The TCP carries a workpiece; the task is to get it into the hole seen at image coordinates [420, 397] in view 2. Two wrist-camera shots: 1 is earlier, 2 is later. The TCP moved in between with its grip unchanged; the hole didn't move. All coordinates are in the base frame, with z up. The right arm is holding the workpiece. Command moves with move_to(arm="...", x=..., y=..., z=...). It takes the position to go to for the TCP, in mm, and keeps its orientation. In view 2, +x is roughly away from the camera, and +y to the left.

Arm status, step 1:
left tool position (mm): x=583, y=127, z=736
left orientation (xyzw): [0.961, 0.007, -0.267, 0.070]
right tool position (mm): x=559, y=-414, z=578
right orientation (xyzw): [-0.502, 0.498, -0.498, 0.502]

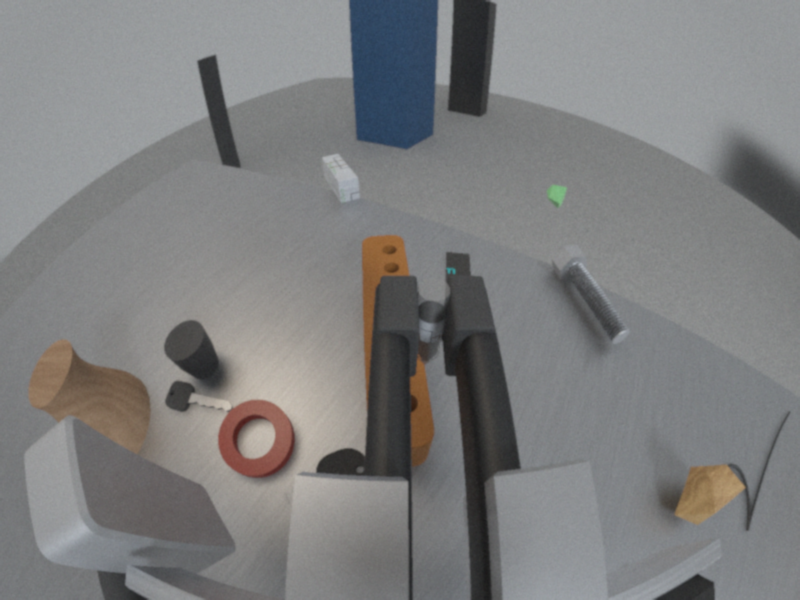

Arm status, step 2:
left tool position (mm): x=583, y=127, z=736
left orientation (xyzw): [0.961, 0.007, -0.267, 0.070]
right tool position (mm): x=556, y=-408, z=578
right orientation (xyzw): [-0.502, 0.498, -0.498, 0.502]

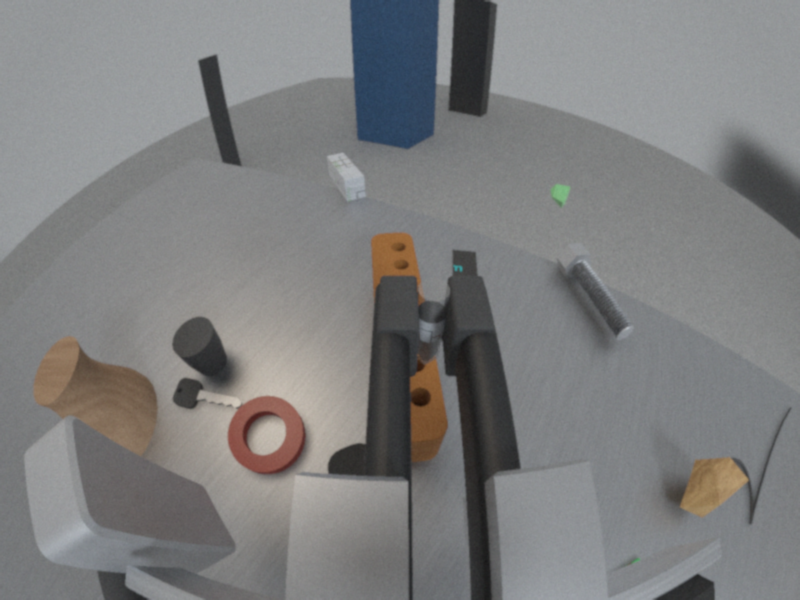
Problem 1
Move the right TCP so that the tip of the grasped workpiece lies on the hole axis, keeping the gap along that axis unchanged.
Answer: move_to(arm="right", x=556, y=-408, z=578)

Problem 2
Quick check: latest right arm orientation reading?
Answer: [-0.502, 0.498, -0.498, 0.502]
